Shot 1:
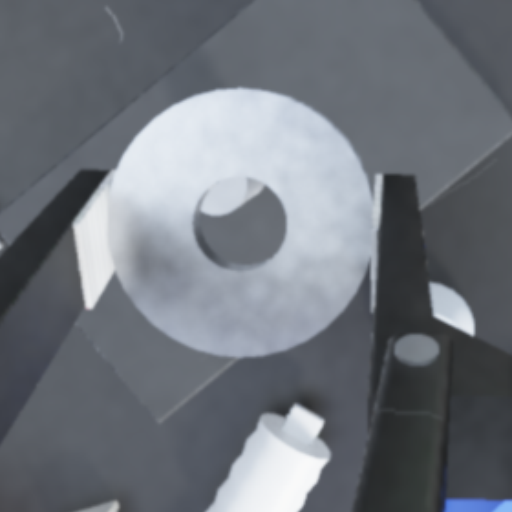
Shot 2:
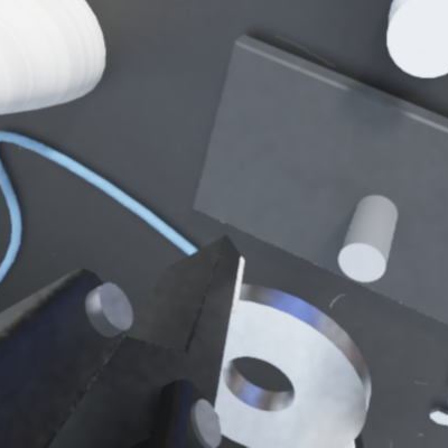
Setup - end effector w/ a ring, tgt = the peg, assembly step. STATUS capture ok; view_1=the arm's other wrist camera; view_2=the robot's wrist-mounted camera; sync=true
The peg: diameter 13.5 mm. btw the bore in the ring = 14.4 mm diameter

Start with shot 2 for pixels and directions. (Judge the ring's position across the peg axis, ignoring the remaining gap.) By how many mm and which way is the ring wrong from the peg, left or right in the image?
12.6 mm left

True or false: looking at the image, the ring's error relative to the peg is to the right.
False

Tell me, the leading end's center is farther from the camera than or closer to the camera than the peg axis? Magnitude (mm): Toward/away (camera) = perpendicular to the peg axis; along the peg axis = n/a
11.4 mm closer

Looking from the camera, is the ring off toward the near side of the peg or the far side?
Near side
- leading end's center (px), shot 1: (245, 219)
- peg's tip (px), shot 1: (216, 184)
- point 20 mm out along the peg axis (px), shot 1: (193, 195)
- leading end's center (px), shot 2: (266, 365)
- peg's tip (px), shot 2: (361, 262)
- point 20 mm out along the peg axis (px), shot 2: (348, 309)
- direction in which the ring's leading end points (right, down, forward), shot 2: [0.31, -0.48, 0.82]
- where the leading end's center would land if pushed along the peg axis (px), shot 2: (330, 216)
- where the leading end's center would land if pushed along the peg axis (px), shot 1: (293, 181)
